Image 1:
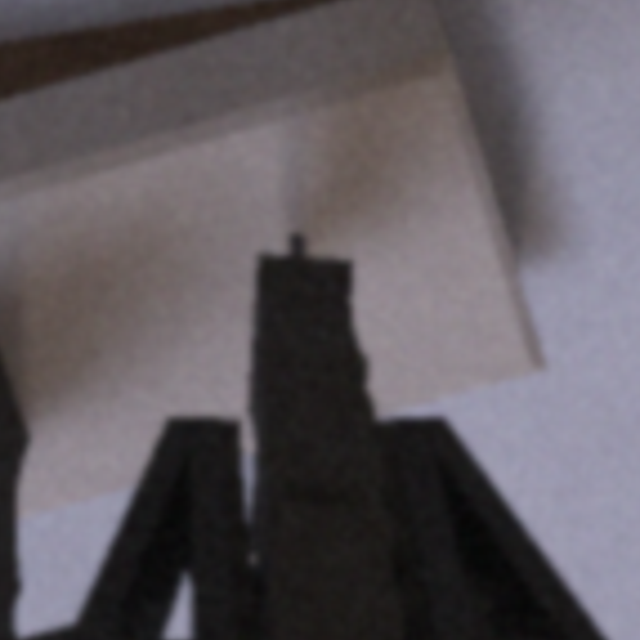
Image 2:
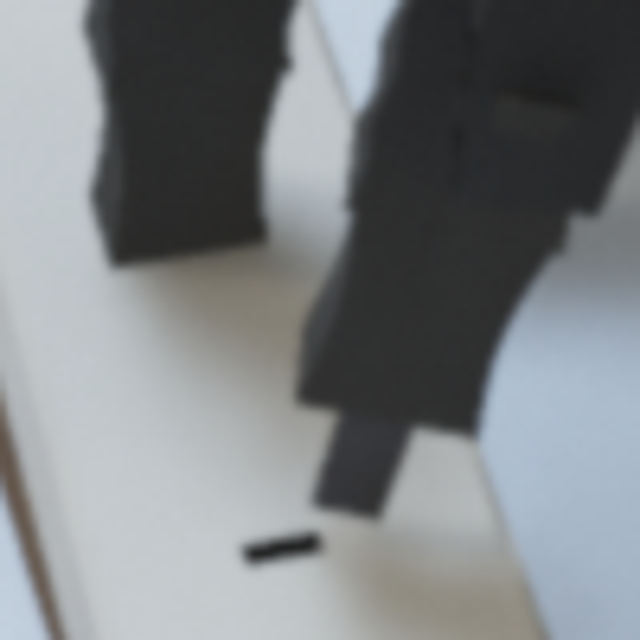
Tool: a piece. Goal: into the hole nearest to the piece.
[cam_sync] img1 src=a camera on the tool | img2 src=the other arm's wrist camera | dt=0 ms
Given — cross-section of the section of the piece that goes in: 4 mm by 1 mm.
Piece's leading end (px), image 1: [295, 262]
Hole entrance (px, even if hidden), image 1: [312, 289]
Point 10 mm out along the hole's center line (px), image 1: [324, 372]
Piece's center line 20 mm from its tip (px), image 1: [305, 400]
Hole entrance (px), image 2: [282, 548]
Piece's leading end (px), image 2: [345, 508]
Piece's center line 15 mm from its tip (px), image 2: [406, 334]
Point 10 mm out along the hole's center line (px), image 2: [294, 442]
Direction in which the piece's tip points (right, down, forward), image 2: [-0.21, 0.59, 0.78]
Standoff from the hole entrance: 2.5 mm
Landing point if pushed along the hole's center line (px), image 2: [342, 533]
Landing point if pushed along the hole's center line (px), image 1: [292, 243]
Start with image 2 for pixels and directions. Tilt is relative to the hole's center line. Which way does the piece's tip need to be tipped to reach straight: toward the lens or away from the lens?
Away from the lens, by 3°.
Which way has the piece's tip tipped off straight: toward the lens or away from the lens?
Toward the lens, by 3°.
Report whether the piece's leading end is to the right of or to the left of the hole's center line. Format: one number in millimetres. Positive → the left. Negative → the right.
-3.1
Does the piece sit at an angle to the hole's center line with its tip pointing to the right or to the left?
Left
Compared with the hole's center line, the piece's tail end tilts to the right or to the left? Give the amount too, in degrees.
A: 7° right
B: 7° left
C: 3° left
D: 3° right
A
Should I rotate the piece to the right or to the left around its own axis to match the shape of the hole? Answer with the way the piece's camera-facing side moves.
Right
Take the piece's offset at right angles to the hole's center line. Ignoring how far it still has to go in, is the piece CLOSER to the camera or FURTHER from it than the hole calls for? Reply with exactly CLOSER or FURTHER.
FURTHER
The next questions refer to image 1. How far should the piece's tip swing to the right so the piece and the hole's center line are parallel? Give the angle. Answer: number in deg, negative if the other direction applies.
-1
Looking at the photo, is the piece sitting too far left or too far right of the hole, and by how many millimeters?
Too far left, 0.8 mm
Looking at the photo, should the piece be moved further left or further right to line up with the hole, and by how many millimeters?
Further right, 0.8 mm
